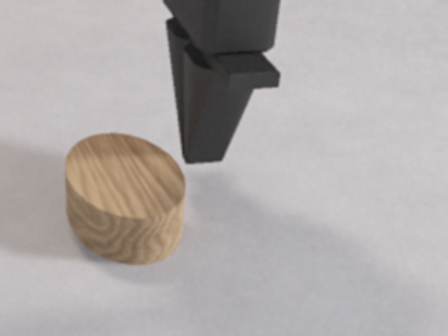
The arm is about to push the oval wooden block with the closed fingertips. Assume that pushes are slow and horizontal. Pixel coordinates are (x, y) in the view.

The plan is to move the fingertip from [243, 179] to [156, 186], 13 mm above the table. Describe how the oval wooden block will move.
It slides along with almost no turn.
